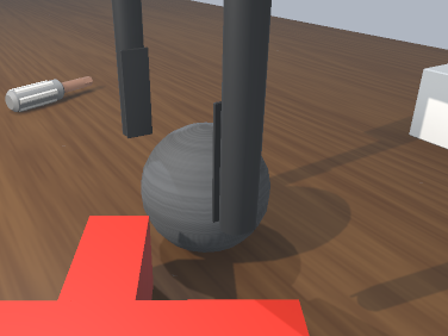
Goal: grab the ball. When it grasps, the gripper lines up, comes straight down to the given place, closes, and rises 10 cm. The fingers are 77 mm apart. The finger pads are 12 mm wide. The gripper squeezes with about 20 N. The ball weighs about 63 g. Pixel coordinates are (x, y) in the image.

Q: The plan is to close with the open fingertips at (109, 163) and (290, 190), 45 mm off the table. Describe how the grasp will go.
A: It slips out as the fingers close.
